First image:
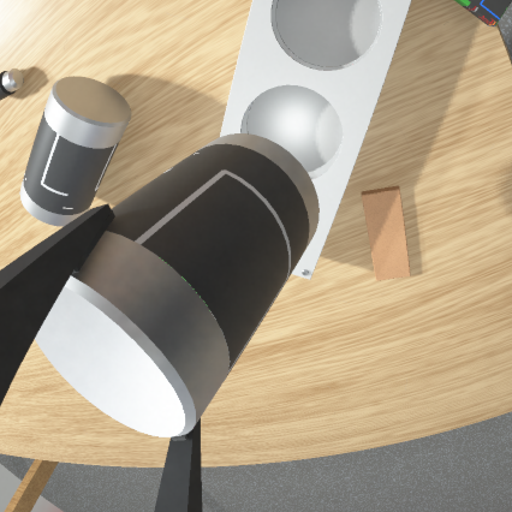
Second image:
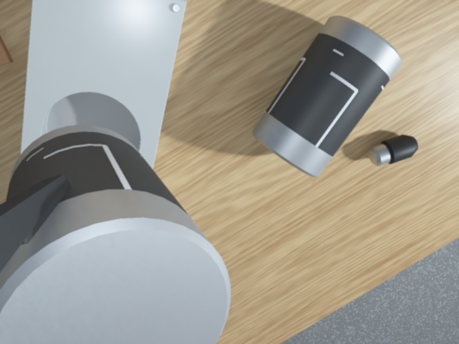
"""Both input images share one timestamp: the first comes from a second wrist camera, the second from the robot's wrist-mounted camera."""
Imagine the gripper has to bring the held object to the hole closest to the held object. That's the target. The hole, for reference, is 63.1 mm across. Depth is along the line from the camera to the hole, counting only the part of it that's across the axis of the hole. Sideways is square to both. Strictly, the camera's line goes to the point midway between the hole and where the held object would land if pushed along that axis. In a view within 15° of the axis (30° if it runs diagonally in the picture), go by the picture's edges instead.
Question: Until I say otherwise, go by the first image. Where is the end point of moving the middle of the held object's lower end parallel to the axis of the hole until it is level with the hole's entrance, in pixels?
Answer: [283, 139]

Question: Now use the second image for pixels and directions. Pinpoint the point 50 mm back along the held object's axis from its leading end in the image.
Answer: [97, 236]

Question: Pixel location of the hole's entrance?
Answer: [92, 139]

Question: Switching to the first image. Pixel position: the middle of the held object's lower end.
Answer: [252, 199]

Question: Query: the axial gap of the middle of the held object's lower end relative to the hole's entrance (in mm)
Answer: 83.7 mm

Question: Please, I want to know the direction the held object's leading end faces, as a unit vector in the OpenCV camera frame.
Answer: [0.37, -0.44, 0.82]

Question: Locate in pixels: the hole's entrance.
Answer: [290, 135]

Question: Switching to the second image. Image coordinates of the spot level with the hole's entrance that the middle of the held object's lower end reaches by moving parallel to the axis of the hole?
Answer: [99, 134]

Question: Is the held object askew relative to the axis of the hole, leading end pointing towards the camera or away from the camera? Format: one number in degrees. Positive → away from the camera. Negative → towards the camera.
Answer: 7

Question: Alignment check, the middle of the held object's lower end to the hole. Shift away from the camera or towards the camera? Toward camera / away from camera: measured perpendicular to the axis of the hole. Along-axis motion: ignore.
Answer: Away

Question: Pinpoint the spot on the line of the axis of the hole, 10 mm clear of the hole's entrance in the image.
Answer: [90, 143]

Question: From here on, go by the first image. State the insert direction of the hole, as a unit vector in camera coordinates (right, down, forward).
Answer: [0.17, -0.44, 0.88]

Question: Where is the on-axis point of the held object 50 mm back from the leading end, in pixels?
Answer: [190, 264]

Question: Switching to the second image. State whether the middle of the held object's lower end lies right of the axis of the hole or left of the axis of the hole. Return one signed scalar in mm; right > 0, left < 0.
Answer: 3.3

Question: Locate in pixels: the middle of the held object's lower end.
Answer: [83, 187]

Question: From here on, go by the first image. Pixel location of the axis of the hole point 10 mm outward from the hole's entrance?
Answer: [288, 140]

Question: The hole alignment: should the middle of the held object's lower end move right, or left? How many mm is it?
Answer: Right, 3.2 mm

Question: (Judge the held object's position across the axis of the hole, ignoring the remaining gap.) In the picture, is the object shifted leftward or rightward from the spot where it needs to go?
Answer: It's shifted leftward.
